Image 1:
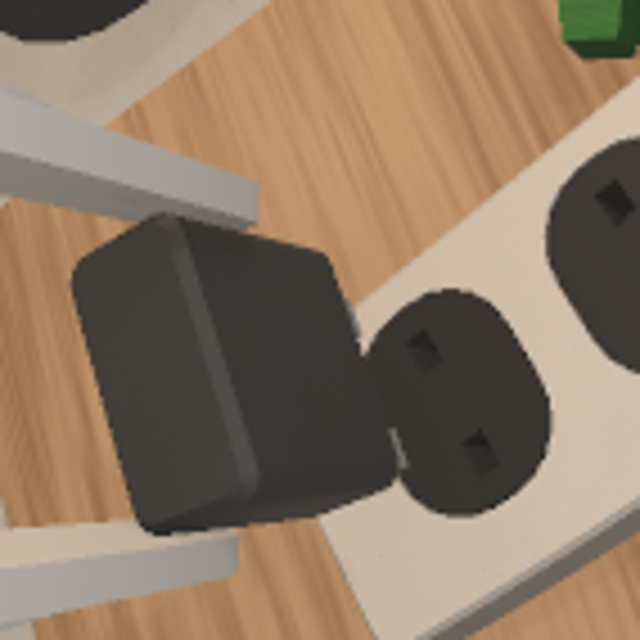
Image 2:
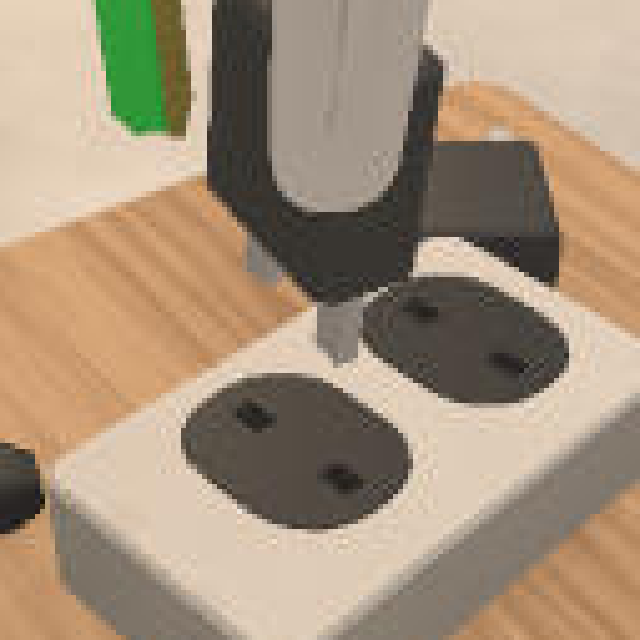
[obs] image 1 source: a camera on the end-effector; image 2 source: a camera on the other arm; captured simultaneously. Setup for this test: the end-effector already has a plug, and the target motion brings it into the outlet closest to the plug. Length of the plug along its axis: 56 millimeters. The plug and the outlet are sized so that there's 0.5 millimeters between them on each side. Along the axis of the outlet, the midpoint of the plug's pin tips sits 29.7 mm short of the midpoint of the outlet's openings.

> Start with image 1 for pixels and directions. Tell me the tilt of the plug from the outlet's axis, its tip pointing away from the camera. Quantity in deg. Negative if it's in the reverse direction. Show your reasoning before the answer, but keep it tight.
If it were straight, the plug would be seen about 31° from end-on
It's seen about 27° from end-on
Its back end leans 31 - 27 = 4° closer to the camera, so its tip points farther from the camera
Final answer: 4
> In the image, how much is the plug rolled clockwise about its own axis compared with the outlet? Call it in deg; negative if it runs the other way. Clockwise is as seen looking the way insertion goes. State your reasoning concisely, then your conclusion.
Across its tip, its midline runs from (341, 304) to (398, 471)
Matched to the outlet, that would run from (327, 313) to (413, 463)
So it's rolled about 12° clockwise
Final answer: 12
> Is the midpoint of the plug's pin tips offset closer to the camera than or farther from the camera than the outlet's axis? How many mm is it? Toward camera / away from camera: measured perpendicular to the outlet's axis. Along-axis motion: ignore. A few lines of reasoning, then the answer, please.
Image 1: tip at (369, 386), outlet at (451, 402)
Image 2: tip at (299, 312), outlet at (296, 446)
Let g be the gap along the axis, d the offset away from image 1's camera, and s the offset downward in image 1
s ≈ -0.1 mm
In image 1 it looks 13.2 mm out along the axis: 0.45 g + 0.89 d = 13.2
In image 2 it looks 21.8 mm out along the axis: 0.73 g - 0.01 d - 0.68 s = 21.8
Solving: g = 29.8 mm, d = -0.2 mm
Final answer: 0.2 mm closer
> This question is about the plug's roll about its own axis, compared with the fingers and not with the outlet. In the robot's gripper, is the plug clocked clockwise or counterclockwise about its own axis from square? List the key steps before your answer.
Across its tip, its midline runs from (341, 304) to (398, 471)
Square in the fingers, that would run from (374, 297) to (364, 476)
So it's rolled about 25° counterclockwise
Final answer: counterclockwise
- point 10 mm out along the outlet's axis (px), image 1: (425, 397)
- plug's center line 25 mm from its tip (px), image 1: (287, 381)
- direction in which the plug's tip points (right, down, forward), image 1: [0.59, 0.08, 0.80]
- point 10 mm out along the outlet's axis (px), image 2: (296, 403)
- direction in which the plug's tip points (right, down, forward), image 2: [-0.11, 0.75, 0.65]
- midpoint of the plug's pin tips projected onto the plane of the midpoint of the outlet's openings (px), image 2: (298, 446)
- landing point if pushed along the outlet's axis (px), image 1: (453, 402)
